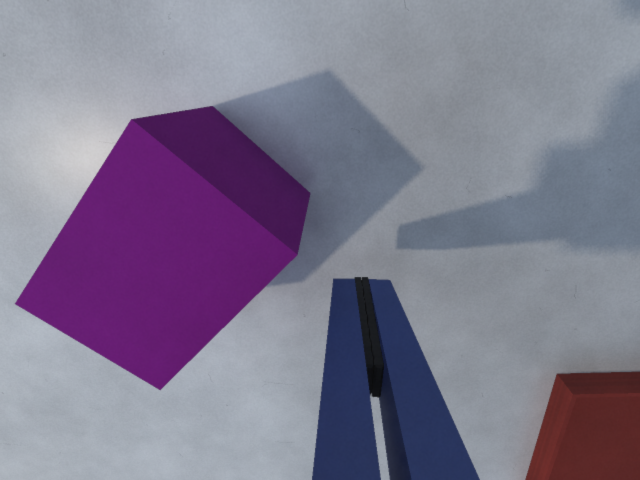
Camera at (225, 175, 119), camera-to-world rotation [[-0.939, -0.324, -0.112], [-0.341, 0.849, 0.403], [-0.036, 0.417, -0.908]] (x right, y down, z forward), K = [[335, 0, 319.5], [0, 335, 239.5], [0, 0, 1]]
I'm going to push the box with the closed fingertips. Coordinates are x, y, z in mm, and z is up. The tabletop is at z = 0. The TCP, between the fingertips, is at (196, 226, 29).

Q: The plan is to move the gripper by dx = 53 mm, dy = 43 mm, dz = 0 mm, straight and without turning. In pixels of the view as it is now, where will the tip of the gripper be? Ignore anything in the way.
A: (171, 339)

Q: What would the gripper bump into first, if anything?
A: The box
